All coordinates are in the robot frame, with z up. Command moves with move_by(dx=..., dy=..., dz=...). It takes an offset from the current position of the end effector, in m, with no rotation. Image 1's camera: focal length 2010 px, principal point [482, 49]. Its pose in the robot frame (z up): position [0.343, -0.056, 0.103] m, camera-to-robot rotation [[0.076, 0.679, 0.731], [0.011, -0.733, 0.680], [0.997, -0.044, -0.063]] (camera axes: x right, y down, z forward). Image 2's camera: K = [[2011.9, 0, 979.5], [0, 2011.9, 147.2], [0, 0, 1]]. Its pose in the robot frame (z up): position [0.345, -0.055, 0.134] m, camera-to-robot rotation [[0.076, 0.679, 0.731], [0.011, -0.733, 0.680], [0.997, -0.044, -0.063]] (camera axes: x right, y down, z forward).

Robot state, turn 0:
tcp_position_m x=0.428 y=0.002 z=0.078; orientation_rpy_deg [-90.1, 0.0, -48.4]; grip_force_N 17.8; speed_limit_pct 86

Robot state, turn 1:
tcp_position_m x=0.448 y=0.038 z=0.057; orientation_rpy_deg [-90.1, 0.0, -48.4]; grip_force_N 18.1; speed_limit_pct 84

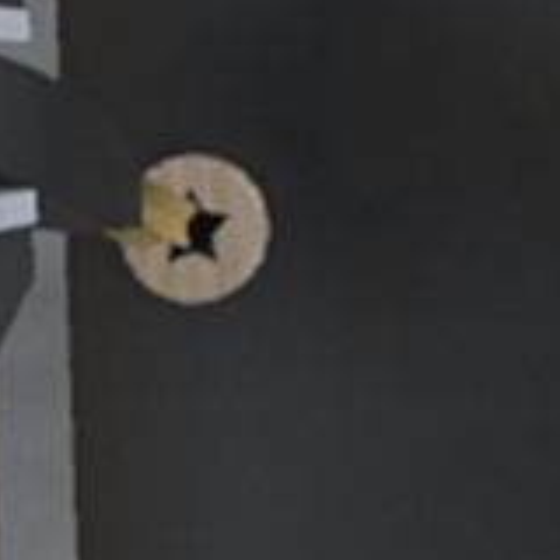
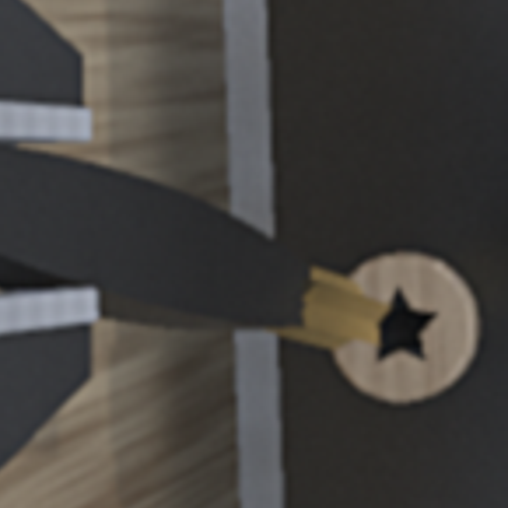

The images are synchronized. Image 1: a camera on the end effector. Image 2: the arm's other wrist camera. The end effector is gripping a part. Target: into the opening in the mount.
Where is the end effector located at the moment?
x=0.448 y=0.038 z=0.057
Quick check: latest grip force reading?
18.1 N
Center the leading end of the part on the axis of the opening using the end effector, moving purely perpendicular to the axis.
move_by(dx=0.001, dy=-0.001, dz=0.000)
